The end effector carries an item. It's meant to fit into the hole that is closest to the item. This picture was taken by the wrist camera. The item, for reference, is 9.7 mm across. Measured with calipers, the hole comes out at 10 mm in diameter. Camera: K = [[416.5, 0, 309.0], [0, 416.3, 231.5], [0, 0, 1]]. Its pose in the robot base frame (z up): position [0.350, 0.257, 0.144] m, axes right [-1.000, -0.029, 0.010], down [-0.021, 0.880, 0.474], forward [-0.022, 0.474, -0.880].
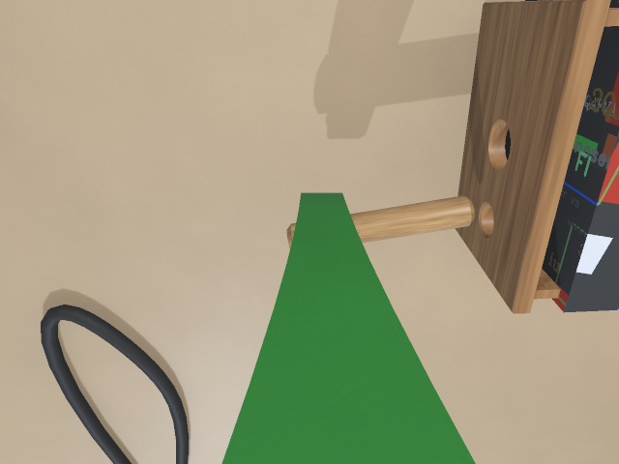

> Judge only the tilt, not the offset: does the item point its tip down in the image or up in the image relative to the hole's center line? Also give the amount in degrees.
Up, 7 degrees
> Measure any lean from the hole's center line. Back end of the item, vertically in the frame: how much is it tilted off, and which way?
7°, down
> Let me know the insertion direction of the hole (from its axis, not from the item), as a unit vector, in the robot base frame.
[-1.00, -0.08, 0.00]
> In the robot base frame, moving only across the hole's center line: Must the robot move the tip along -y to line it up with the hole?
No
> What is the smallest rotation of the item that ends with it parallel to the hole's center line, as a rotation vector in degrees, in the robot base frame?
[0, 1, -7]
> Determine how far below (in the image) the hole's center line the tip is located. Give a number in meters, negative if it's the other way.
-0.0033
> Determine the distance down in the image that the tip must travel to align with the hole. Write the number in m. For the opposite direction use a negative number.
0.0033
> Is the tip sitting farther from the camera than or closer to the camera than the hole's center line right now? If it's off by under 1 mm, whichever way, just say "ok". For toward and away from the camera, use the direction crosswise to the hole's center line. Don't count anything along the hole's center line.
Farther
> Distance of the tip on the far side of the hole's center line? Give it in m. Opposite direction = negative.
0.0019
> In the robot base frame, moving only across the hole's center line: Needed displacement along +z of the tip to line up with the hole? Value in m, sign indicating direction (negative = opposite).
0.0032
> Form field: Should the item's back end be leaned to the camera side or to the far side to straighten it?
The back end should be leaned 2° to the camera side.
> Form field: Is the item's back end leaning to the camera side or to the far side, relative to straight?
The back end leans 2° to the far side.
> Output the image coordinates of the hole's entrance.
(486, 219)
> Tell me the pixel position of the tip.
(470, 210)
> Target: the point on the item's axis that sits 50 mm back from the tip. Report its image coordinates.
(312, 235)
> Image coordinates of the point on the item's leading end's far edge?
(467, 210)
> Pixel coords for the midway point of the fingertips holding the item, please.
(320, 227)
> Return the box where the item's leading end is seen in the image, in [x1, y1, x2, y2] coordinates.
[466, 199, 474, 220]
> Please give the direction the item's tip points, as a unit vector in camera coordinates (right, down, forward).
[0.99, -0.16, -0.05]
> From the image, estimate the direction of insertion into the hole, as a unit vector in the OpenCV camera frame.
[1.00, -0.05, -0.01]
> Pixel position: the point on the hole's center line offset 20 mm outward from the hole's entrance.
(420, 222)
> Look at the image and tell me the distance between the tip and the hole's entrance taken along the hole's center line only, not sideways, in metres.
0.0039 m
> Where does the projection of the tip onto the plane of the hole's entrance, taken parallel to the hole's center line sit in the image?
(483, 209)
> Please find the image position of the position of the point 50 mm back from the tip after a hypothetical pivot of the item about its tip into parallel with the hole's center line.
(310, 217)
